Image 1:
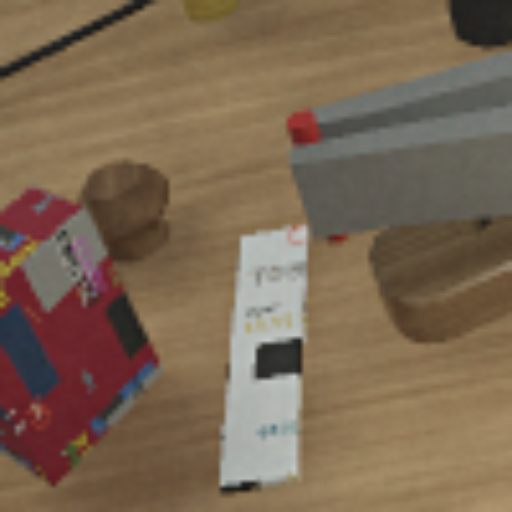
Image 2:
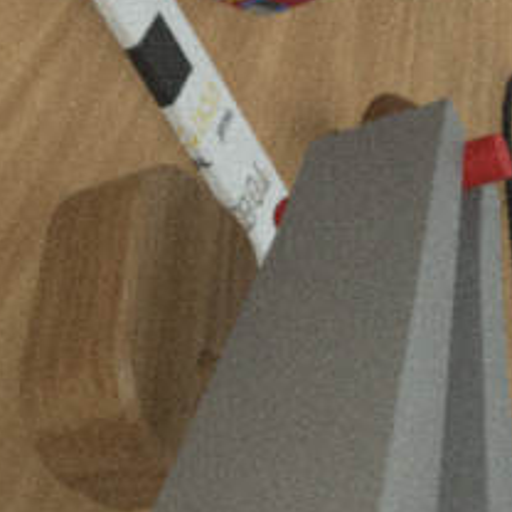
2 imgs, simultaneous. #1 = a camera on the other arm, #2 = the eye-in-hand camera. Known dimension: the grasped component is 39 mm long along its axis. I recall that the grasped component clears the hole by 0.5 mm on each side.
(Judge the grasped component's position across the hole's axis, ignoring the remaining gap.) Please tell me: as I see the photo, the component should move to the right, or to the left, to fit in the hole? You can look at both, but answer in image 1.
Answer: To the right
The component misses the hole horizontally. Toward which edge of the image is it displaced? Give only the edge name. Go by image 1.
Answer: left
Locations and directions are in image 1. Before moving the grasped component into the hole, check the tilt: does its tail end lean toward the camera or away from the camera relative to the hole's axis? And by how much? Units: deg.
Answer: 0°
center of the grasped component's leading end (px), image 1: (339, 240)
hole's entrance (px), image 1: (472, 221)
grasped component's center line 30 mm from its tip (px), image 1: (309, 147)
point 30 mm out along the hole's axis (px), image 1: (449, 126)
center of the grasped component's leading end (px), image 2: (275, 222)
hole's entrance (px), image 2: (215, 381)
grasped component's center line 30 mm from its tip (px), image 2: (450, 170)
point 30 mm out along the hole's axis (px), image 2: (425, 328)
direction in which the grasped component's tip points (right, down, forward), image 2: [-0.90, 0.32, 0.30]
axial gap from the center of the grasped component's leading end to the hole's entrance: 0.2 mm
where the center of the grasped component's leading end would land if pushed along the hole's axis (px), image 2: (274, 222)
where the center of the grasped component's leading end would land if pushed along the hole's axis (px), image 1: (339, 240)
